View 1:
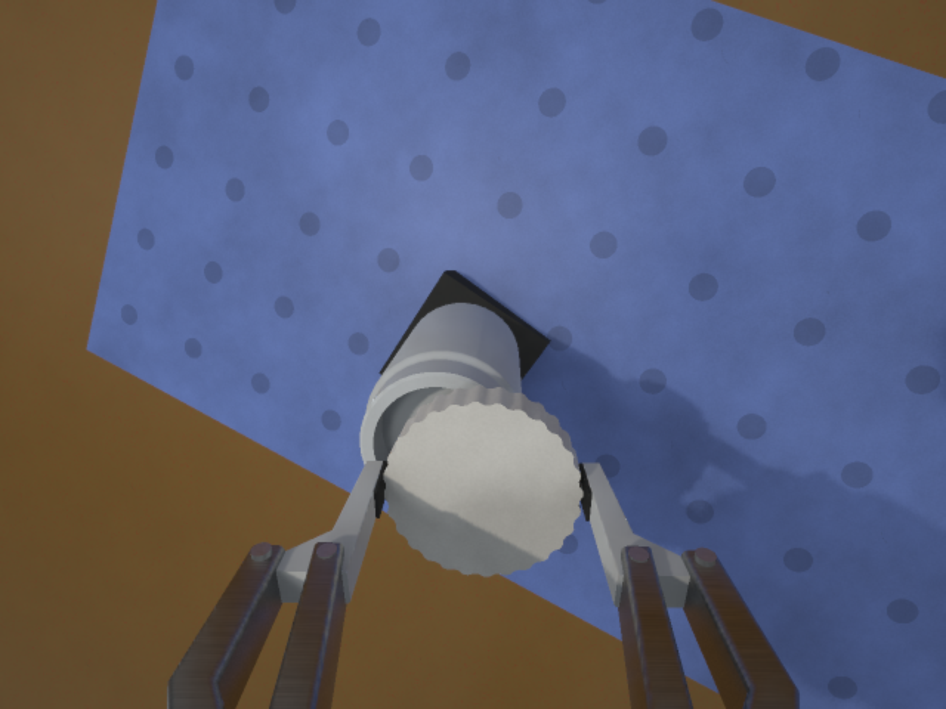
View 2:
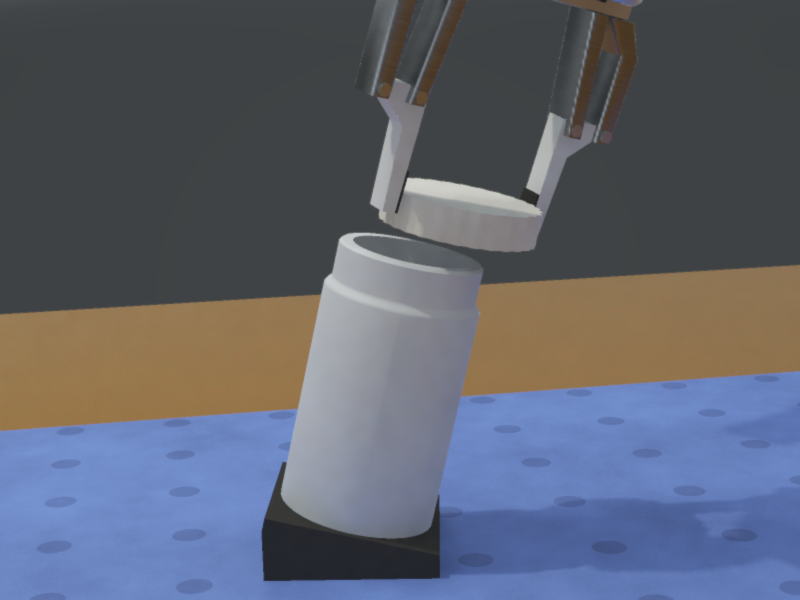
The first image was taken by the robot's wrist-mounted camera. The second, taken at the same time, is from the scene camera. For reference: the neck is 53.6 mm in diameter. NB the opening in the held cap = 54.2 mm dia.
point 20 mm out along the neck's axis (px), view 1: (429, 480)
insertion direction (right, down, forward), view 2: [-0.21, 0.96, 0.21]
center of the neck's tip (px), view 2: (412, 251)
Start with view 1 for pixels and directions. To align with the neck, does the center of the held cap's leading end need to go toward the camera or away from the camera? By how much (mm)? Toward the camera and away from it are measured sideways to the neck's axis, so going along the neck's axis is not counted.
0.0 mm
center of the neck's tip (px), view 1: (438, 448)
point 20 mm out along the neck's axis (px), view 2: (423, 198)
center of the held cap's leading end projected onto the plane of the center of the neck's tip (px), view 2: (451, 256)
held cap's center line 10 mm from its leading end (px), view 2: (462, 204)
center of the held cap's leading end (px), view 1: (484, 472)
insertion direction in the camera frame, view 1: [0.05, -0.31, 0.95]
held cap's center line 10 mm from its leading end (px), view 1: (482, 489)
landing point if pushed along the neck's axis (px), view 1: (485, 456)
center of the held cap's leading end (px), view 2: (457, 230)
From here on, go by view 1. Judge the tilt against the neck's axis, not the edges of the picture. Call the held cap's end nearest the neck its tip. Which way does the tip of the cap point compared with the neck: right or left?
Right
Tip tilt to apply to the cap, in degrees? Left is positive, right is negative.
+2°
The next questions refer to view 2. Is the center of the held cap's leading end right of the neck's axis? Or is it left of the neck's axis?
right
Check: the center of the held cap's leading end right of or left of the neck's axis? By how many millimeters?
14.4 mm right
